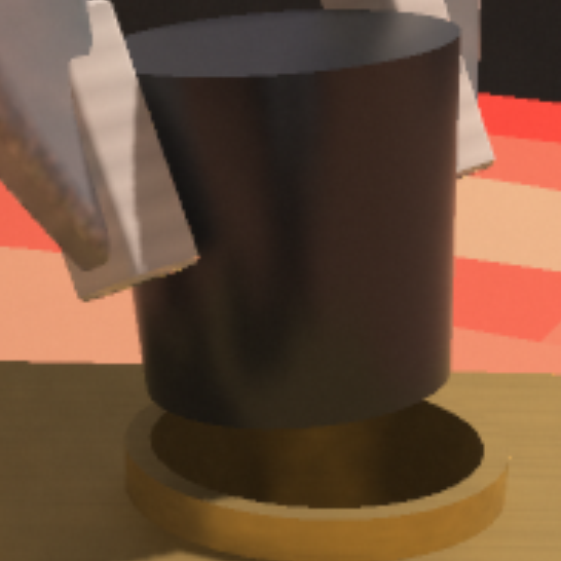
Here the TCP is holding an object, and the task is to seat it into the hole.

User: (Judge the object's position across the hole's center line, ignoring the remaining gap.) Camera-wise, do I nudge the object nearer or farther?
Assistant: nearer

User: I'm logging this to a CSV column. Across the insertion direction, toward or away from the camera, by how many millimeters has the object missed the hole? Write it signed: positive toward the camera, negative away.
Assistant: -6.0

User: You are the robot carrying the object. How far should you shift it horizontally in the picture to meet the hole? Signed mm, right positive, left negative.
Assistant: +1.9 mm

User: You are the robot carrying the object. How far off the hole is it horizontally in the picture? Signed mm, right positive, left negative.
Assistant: -1.9 mm

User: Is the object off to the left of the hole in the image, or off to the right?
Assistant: It's off to the left.

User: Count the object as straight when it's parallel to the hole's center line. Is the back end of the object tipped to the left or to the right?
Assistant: left

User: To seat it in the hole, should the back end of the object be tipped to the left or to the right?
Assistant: right
